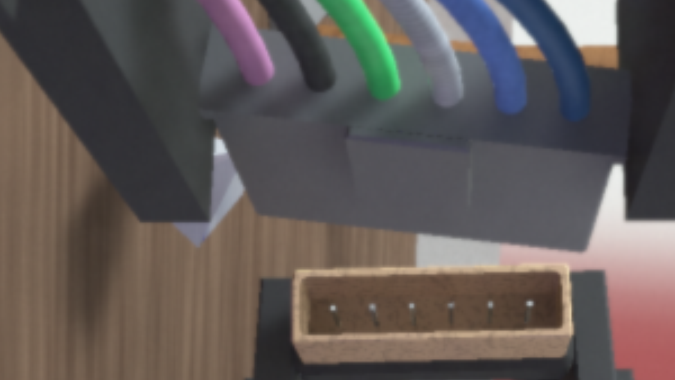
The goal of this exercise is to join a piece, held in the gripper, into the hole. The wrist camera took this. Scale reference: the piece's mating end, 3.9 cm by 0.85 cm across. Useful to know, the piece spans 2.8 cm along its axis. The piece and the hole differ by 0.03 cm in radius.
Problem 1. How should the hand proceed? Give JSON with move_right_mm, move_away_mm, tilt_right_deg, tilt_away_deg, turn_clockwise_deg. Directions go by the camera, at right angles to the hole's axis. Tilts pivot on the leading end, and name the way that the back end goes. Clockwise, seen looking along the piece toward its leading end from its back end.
{"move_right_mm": -0.3, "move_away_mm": 0.0, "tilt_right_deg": 0, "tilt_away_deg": 0, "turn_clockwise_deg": -8}
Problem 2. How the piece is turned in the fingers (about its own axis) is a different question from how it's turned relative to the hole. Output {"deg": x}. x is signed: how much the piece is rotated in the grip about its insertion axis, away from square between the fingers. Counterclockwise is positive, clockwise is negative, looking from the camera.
{"deg": -7}
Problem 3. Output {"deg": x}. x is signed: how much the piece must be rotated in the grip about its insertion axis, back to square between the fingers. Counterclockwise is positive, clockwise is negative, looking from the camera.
{"deg": 7}
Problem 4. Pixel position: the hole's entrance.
(431, 302)
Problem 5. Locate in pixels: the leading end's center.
(424, 201)
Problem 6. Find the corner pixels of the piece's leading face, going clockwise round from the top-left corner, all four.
(266, 149), (593, 186), (587, 254), (253, 215)
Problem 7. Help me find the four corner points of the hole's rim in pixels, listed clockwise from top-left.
(299, 277), (561, 270), (564, 329), (298, 335)
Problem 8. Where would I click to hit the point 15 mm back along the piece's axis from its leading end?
(420, 148)
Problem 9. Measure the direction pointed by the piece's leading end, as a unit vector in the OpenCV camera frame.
[0.00, 0.29, 0.96]
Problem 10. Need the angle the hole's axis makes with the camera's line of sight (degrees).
17
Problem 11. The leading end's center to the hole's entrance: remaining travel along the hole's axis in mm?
41.5 mm
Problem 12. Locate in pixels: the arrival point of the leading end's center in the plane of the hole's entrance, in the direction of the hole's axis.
(432, 302)
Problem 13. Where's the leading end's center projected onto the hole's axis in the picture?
(422, 201)
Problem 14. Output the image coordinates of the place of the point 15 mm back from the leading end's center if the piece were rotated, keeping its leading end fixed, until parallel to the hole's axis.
(420, 148)
